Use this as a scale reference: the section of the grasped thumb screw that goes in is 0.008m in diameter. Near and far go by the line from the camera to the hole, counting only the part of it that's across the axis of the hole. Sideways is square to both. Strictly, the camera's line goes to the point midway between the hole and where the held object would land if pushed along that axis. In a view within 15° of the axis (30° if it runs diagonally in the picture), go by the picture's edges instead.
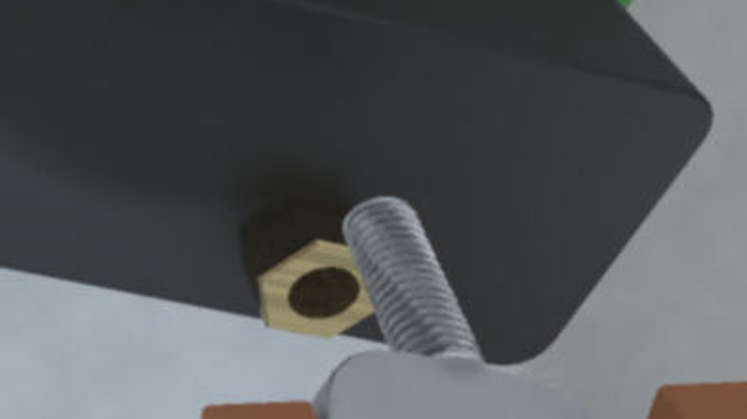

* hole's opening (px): (323, 293)
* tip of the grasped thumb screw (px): (378, 221)
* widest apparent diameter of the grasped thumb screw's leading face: 73 px
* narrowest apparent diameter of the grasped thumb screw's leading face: 49 px
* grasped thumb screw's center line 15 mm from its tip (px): (422, 322)
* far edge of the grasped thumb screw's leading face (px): (388, 243)
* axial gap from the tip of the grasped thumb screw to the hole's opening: 6 mm
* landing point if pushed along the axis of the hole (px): (359, 185)
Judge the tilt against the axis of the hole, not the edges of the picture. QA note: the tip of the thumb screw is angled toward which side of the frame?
Right
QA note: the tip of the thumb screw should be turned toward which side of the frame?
Left
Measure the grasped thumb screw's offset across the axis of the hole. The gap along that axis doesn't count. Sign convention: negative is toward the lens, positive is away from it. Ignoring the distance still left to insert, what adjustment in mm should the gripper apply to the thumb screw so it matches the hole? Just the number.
14
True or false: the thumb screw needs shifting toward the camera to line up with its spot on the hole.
False
